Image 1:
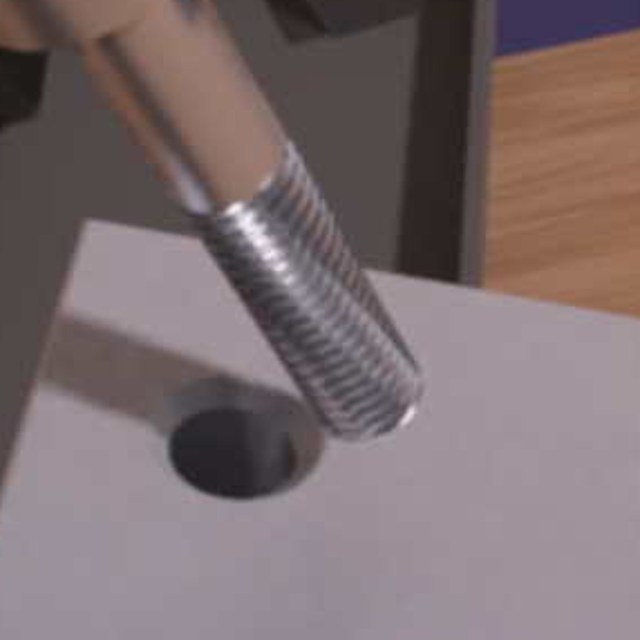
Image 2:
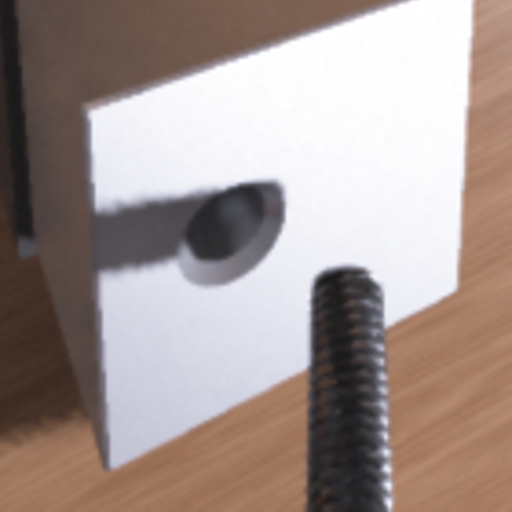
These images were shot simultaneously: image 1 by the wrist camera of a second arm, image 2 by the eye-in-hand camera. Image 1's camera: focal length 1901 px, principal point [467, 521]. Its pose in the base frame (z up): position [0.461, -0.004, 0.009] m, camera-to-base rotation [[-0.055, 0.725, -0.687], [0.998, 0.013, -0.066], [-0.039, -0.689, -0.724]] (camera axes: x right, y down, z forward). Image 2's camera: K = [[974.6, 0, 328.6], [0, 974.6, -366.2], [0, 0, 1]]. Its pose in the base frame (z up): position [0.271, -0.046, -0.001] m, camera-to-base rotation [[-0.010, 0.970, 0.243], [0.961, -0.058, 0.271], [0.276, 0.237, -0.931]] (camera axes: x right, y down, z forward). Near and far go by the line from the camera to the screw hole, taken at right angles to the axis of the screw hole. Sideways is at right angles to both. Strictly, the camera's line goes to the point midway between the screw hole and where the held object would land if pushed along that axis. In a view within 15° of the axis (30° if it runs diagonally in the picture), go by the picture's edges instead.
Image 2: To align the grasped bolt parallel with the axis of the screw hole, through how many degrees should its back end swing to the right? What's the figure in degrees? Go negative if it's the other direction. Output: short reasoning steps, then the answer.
Tip at [346, 286]
10 mm back along its center line: [347, 390]
If it were straight, that would be at [397, 366]
The difference has a component of 55.9 px to the left
At about 11.07 px/mm, that's 55.9 / 11.07 = 5.0 mm
Its back end leans asin(5.0 / 10) = 30° that way, so its tip points to the right
Answer: 30

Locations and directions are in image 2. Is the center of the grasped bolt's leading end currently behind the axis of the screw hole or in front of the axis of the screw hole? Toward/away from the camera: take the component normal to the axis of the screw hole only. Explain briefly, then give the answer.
Image 2: tip at [346, 286], screw hole at [233, 234]
Image 1: tip at [372, 399], screw hole at [234, 436]
Let g be the gap along the axis, d the offset away from image 2's camera, and s the offset to the right in image 2
s ≈ 7.3 mm
In image 2 it looks 10.8 mm out along the axis: 0.76 g + 0.65 d - 0.02 s = 10.8
In image 1 it looks 3.9 mm out along the axis: 0.71 g - 0.66 d + 0.24 s = 3.9
Solving: g = 9.0 mm, d = 6.4 mm
Answer: behind

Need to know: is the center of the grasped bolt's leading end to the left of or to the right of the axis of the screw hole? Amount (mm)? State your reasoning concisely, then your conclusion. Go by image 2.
Tip at [346, 286], screw hole at [233, 234]
Gap along the axis ≈ 9.0 mm
Pushed straight in, it lands at [307, 224]
Its miss has a component of 70.2 px to the right
Scale that way ≈ 9.6 px/mm
Offset = 70.2 / 9.6 = 7.3 mm
Answer: right, 7.3 mm
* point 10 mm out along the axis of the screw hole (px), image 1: [248, 336]
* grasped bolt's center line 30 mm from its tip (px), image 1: [184, 93]
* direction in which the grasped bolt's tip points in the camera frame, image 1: [0.32, 0.53, 0.78]
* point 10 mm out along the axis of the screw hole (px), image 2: [272, 307]
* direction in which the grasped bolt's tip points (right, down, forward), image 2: [0.00, -0.40, 0.92]
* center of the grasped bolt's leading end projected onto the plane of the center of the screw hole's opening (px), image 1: [354, 487]

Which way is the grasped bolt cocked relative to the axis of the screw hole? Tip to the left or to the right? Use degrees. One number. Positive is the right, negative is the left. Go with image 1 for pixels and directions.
28

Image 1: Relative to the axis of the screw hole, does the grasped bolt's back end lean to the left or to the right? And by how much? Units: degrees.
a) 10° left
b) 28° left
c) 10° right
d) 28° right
b
